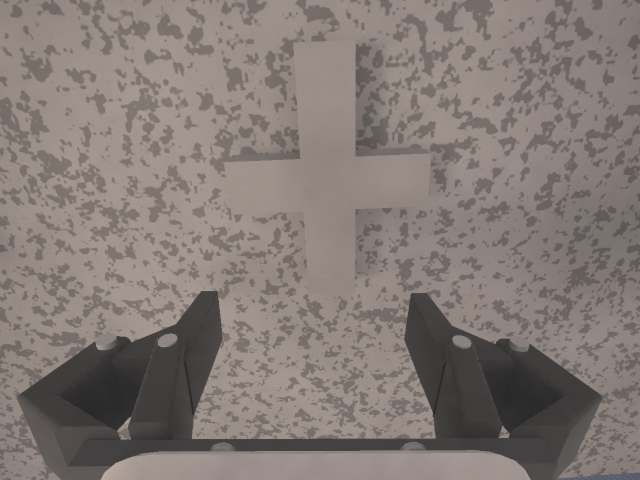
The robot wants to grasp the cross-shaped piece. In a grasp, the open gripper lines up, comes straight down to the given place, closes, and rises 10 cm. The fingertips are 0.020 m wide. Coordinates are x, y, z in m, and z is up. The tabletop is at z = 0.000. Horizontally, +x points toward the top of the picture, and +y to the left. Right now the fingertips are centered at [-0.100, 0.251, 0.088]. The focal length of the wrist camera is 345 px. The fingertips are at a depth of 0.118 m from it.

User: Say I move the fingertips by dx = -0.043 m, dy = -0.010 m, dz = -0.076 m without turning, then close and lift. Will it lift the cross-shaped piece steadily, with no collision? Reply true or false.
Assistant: false
